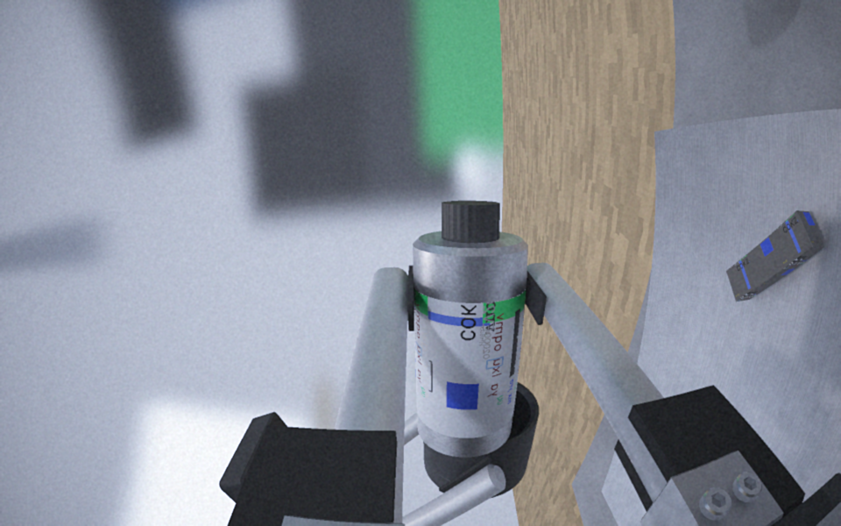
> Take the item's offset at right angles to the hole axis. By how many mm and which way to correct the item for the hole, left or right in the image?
6.9 mm right
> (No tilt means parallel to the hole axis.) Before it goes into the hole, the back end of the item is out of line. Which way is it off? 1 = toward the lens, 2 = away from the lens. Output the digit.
2
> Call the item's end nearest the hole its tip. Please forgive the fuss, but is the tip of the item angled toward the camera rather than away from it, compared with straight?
Yes
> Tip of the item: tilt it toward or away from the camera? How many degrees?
Away, 3°
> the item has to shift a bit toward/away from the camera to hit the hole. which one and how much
away, 19.9 mm
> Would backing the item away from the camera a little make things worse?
No
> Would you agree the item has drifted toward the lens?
Yes
